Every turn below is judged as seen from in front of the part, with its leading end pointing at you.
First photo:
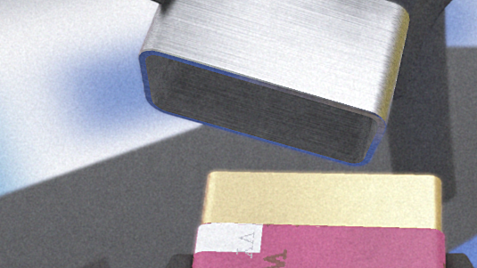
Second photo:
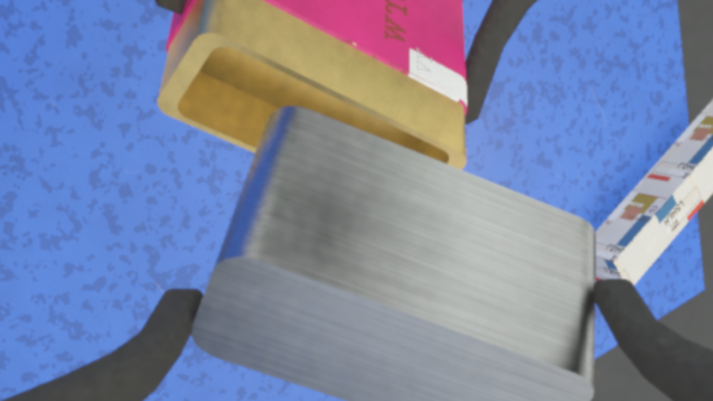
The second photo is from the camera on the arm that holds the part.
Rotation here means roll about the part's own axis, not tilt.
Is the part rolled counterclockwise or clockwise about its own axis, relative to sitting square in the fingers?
counterclockwise
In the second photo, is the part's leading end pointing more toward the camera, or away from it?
away
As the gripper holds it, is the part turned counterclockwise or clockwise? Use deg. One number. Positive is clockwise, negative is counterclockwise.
-22
